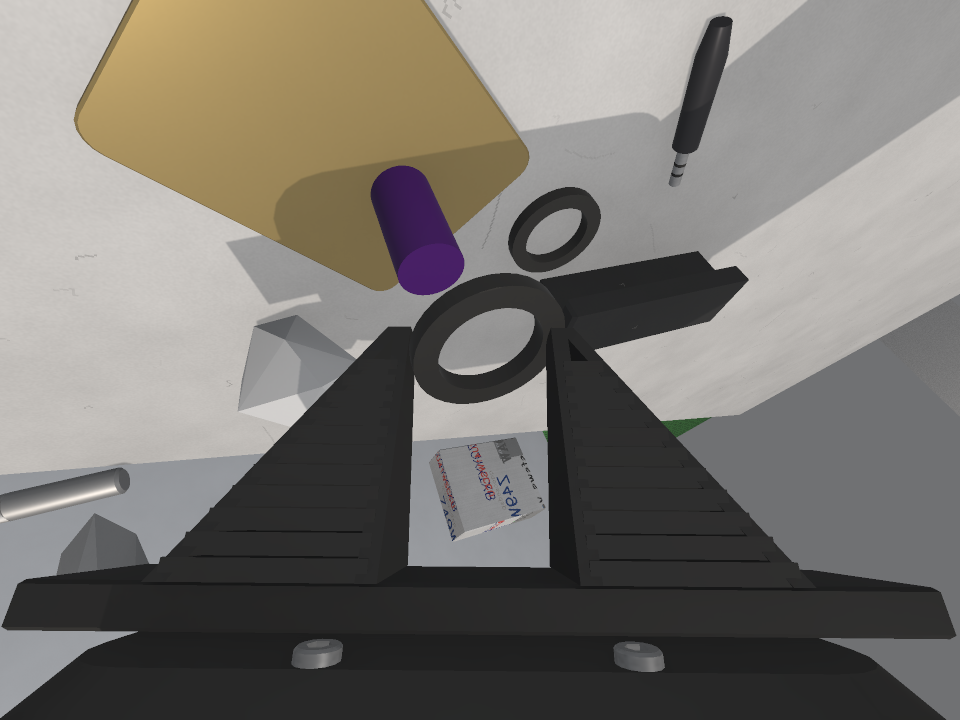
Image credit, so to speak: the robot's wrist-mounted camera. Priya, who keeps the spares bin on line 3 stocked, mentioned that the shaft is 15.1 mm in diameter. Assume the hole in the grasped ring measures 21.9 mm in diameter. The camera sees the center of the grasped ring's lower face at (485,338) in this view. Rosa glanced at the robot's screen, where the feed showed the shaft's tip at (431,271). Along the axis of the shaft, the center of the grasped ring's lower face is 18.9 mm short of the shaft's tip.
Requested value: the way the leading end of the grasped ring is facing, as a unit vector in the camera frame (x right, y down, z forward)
[-0.33, -0.70, 0.63]

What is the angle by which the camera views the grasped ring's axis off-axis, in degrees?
48°

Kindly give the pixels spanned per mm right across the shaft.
4.6

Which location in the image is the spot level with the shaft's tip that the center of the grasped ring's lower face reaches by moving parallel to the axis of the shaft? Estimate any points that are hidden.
(456,272)

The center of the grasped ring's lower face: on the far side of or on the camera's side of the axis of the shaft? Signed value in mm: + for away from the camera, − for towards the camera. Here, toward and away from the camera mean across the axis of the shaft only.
+4

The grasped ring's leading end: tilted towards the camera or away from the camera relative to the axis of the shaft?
Away

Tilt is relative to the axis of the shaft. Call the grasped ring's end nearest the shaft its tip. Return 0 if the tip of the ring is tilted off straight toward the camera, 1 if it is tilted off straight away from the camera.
1
